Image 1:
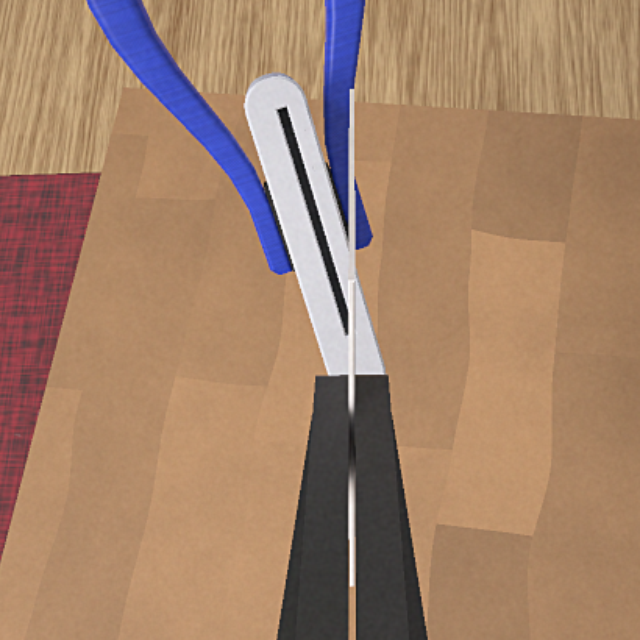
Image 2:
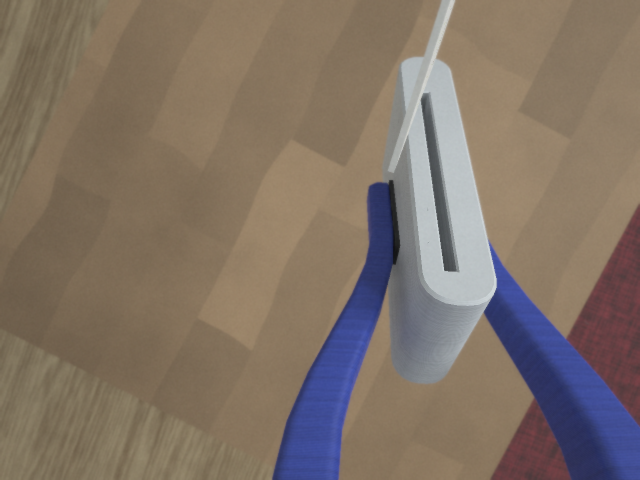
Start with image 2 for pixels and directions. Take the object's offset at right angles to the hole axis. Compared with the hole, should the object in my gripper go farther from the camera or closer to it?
It should go farther from the camera.
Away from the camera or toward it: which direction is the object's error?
Toward the camera.
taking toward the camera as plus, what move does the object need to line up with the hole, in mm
-5 mm
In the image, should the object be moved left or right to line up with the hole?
Right
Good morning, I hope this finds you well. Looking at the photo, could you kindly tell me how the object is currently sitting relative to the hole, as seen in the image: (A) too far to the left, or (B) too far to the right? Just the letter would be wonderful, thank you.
A
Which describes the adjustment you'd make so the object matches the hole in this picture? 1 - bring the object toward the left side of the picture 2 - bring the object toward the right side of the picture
2
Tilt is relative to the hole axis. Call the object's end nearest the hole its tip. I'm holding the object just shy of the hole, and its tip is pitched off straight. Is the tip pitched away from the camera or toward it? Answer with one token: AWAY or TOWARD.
TOWARD
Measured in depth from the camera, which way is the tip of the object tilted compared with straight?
Toward the camera
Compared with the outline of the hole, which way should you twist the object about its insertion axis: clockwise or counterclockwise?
Twist it counterclockwise.
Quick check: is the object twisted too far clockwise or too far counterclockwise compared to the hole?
clockwise
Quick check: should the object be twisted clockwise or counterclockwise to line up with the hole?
counterclockwise
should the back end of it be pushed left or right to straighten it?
left
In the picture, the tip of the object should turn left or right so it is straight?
right
